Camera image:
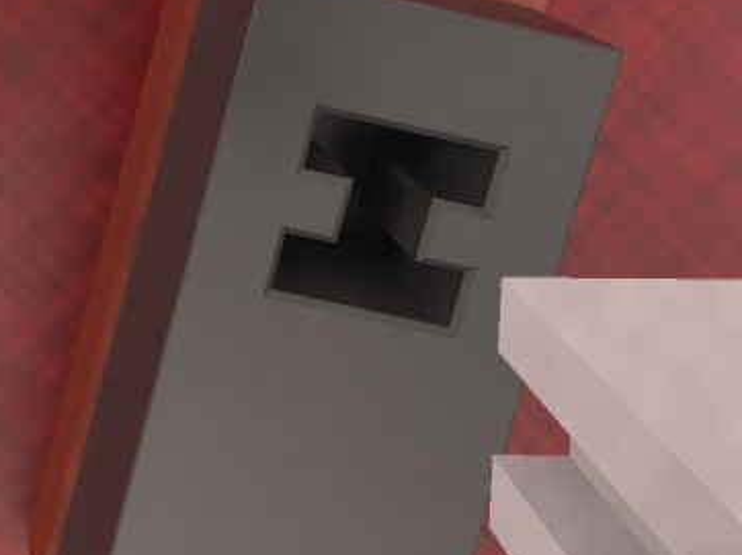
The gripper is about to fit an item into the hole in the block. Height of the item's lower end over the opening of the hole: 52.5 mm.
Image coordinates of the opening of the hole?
(386, 222)
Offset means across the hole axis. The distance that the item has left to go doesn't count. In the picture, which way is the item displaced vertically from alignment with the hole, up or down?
Up
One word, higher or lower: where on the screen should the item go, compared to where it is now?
lower
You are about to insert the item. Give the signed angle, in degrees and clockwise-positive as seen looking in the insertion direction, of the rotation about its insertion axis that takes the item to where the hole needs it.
+13°
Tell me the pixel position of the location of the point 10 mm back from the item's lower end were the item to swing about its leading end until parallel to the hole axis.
(695, 468)
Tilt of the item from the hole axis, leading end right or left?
right
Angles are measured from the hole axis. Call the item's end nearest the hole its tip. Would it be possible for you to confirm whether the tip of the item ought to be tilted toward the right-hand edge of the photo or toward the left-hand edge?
It ought to be tilted toward the left-hand edge.
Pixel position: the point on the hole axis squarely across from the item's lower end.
(608, 449)
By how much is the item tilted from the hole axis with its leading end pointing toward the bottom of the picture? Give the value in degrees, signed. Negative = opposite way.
1
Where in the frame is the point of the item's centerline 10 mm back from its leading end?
(687, 467)
